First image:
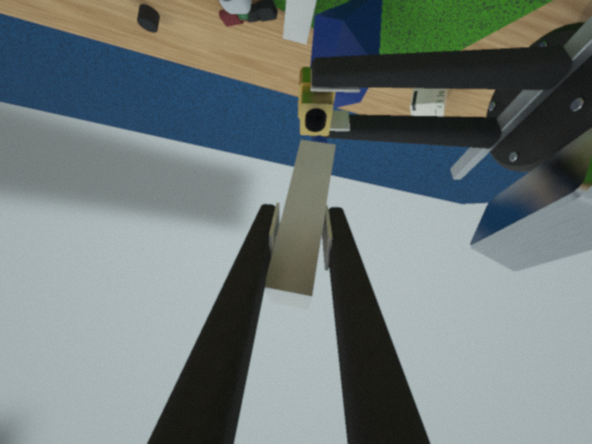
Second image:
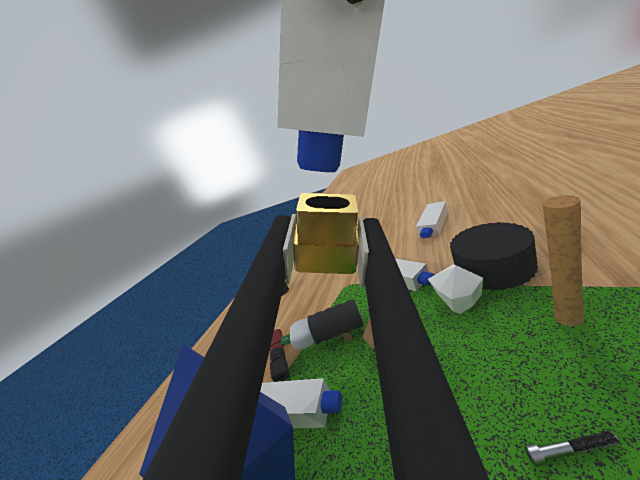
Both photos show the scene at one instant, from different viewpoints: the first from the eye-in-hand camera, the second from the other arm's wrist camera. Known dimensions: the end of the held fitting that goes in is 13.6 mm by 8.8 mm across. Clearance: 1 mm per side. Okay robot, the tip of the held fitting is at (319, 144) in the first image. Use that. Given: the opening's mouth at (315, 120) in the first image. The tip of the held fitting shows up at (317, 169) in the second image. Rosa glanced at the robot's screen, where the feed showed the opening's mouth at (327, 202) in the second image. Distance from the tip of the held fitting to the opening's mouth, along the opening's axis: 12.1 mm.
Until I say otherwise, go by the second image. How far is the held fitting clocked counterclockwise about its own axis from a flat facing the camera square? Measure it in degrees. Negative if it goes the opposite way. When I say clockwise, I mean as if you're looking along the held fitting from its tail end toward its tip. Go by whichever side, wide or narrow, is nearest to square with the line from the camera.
-1
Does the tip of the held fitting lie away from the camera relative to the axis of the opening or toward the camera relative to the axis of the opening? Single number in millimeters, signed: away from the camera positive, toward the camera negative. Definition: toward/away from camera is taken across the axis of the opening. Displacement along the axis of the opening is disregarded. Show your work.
The second image: tip at (317, 169), opening at (327, 202)
The first image: tip at (319, 144), opening at (315, 120)
Let g be the gap along the axis, d the offset away from the second image's camera, and s the offset to the right in the second image
s ≈ -3.4 mm
In the second image it looks 10.2 mm out along the axis: 0.92 g + 0.4 d + 0.01 s = 10.2
In the first image it looks 2.1 mm across the axis (right is positive): -1.0 d + 0.03 s = 2.1
Solving: g = 12.1 mm, d = -2.2 mm
=> -2.2
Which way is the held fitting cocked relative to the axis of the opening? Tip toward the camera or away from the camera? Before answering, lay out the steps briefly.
If it were straight, the held fitting would be seen about 73° from end-on
It's seen about 81° from end-on
Its tail end leans 81 - 73 = 8° away from the camera, so its tip points toward the camera
=> toward
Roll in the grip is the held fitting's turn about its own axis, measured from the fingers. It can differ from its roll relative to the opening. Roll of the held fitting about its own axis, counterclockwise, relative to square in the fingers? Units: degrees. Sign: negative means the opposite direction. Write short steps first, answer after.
Across its tip, its midline runs from (299, 167) to (336, 171)
Square in the fingers, that would run from (299, 167) to (336, 171)
So it's rolled about 0°
=> 0
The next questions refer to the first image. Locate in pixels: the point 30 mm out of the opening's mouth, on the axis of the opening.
(314, 169)
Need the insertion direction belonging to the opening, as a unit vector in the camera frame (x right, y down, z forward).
[0.05, -0.91, 0.41]
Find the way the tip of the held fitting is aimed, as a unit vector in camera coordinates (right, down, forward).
[0.19, -0.86, 0.47]
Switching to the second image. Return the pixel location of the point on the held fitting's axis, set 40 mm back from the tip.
(332, 10)
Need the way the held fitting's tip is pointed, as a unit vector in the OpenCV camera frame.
[-0.10, 0.91, 0.41]
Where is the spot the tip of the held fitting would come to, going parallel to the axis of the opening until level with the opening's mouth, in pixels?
(317, 204)
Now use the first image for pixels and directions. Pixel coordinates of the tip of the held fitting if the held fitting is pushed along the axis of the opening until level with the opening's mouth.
(319, 126)
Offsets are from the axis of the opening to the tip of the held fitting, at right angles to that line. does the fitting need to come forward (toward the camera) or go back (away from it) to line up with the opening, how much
forward, 3.5 mm
